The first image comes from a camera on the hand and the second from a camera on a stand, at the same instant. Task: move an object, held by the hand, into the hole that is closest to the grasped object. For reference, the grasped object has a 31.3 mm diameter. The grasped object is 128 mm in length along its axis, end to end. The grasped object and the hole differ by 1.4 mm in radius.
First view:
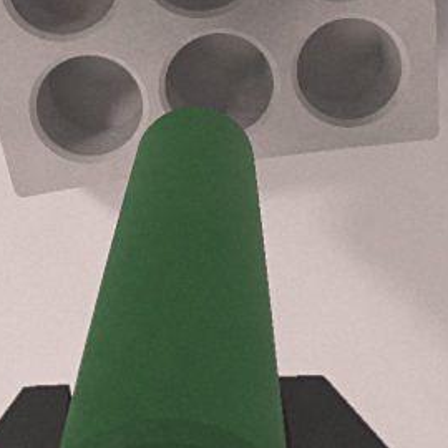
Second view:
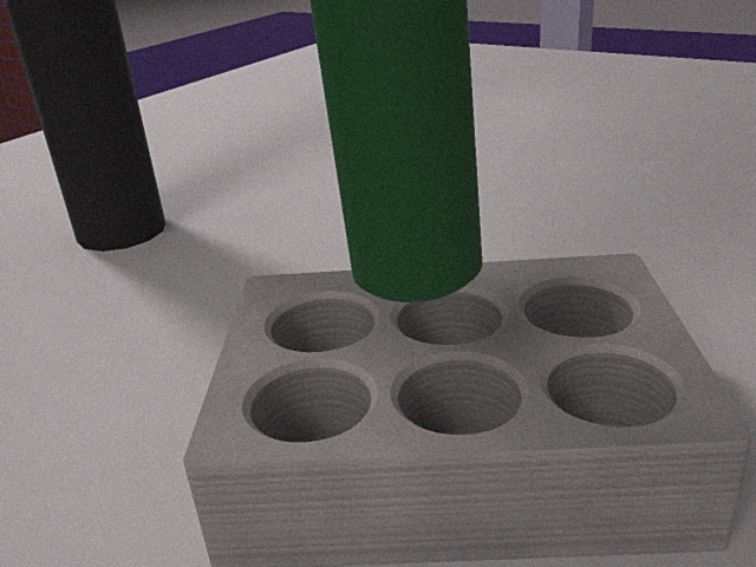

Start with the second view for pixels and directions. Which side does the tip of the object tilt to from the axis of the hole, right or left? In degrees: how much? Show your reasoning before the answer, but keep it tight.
Tip at (417, 273)
50 mm back along its center line: (395, 62)
If it were straight, that would be at (406, 62)
The difference has a component of 10.9 px left
At about 4.8 px/mm, that's 10.9 / 4.8 = 2.3 mm
Its tail end leans asin(2.3 / 50) = 3° that way, so its tip points right
Final answer: 3° right
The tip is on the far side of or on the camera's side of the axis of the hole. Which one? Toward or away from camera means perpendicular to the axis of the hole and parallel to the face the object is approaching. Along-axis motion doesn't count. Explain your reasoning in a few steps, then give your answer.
The second view: tip at (417, 273), hole at (458, 389)
The first view: tip at (195, 160), hole at (219, 87)
Let g be the gap along the axis, d the offset away from the second view's camera, and s the offset to the right in the second view
s ≈ -9.3 mm
In the second view it looks 27.8 mm out along the axis: 0.8 g + 0.6 d + 0.02 s = 27.8
In the first view it looks 18.2 mm out along the axis: 0.26 g - 0.96 d + 0.07 s = 18.2
Solving: g = 41.3 mm, d = -8.4 mm
Final answer: Camera's side
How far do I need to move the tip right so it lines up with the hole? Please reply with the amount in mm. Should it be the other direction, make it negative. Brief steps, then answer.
Tip at (417, 273), hole at (458, 389)
Gap along the axis ≈ 41.2 mm
Pushed straight in, it lands at (425, 409)
Its miss has a component of 34.4 px left
Scale that way ≈ 3.69 px/mm
Offset = 34.4 / 3.69 = 9.3 mm
Final answer: 9.3
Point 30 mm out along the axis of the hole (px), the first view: (224, 114)
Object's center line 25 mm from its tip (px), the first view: (192, 196)
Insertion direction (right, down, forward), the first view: [-0.04, -0.60, 0.80]
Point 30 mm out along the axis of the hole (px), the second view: (456, 295)
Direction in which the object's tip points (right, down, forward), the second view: [0.12, 0.87, 0.48]
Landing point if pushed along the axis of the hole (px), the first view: (192, 115)
